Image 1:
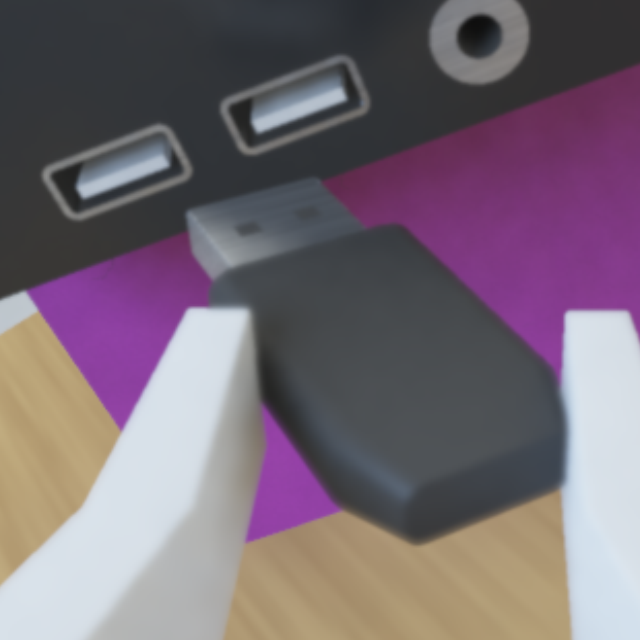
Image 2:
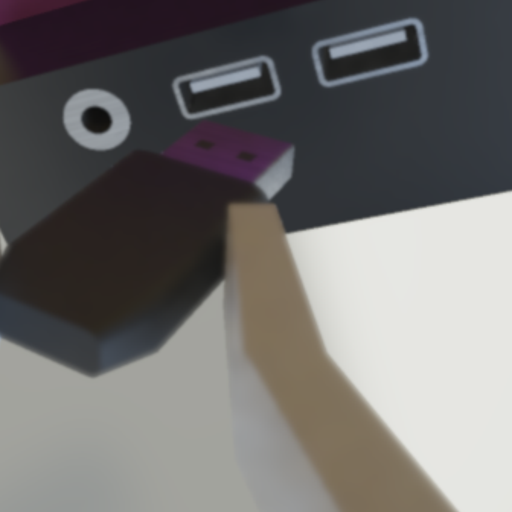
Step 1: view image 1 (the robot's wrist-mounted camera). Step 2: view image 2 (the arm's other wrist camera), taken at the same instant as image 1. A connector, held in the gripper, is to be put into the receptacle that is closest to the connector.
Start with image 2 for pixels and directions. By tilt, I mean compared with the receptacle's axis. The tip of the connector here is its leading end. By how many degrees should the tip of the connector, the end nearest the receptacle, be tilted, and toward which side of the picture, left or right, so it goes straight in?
23° to the left
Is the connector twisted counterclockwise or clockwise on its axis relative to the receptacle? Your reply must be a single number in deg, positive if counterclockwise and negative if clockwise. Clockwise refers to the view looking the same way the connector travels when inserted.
-19
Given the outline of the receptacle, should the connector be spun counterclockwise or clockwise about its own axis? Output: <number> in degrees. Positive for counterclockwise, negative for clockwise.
19
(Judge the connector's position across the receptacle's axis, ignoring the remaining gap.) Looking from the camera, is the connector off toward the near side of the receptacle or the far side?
Near side
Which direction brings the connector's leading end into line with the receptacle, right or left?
left
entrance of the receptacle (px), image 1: (295, 105)
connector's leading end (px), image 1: (254, 214)
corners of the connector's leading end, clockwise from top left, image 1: (185, 209), (315, 175), (319, 219), (192, 254)
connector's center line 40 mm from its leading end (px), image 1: (491, 486)
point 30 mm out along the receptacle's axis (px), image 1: (299, 263)
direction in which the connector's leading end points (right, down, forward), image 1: [-0.49, -0.52, 0.69]
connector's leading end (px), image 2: (246, 147)
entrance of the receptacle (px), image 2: (226, 88)
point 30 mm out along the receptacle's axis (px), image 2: (204, 207)
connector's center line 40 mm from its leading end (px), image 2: (40, 333)
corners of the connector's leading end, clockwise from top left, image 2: (203, 118), (295, 143), (291, 177), (201, 151)
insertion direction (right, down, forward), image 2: [0.15, -0.57, 0.80]
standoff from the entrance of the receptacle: 18.8 mm
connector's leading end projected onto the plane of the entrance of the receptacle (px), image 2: (255, 79)
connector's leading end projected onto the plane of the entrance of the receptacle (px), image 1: (257, 122)
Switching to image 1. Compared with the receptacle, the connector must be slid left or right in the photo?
Right
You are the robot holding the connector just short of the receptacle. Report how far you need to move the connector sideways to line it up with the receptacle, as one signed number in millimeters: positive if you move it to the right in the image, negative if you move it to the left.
+3.7 mm
